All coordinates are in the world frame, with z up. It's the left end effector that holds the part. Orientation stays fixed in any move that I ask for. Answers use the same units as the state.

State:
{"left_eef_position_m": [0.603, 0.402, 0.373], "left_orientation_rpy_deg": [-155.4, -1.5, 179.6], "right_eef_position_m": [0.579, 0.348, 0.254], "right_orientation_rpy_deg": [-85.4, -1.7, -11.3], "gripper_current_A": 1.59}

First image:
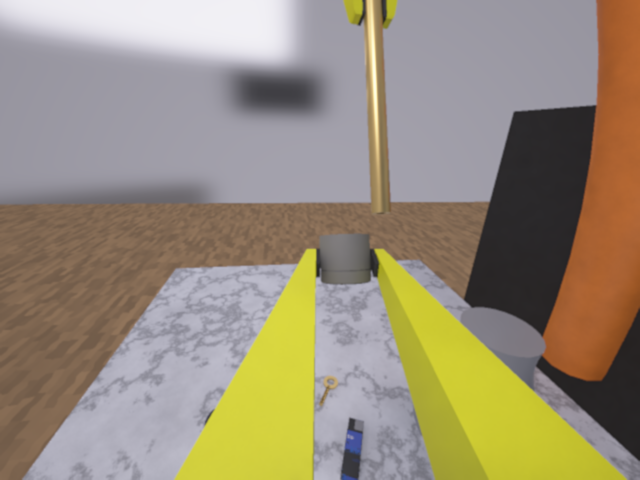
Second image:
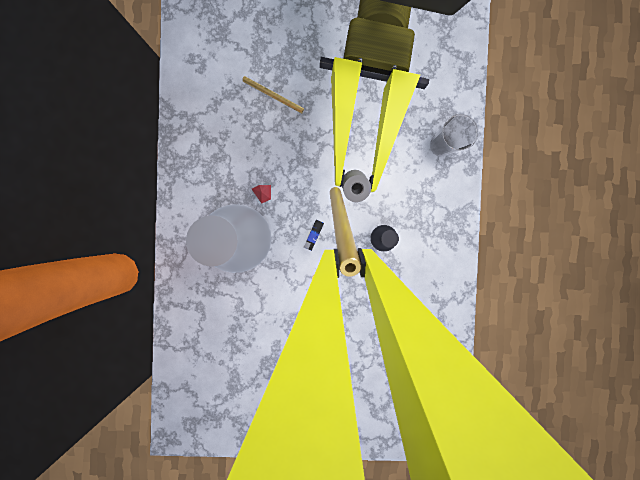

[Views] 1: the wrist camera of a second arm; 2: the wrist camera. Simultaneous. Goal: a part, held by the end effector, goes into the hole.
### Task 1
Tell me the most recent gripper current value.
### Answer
1.59 A

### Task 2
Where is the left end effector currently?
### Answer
[0.603, 0.402, 0.373]
